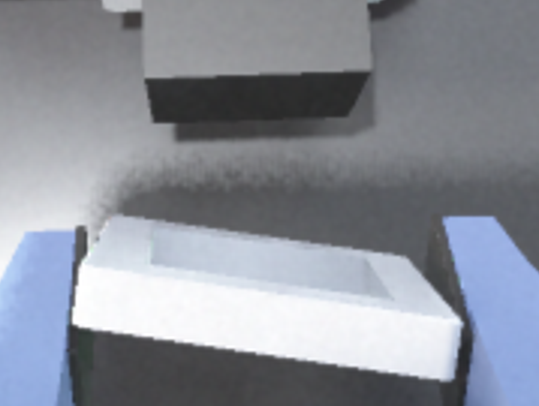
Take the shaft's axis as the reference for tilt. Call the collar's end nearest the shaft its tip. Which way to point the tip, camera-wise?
Away from the camera.
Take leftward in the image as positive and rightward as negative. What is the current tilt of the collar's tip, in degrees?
-11°
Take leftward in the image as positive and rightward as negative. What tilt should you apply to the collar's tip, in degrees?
11°
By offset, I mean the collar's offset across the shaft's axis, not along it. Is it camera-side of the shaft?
Yes.
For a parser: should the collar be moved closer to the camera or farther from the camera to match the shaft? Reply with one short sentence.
It should be moved farther from the camera.
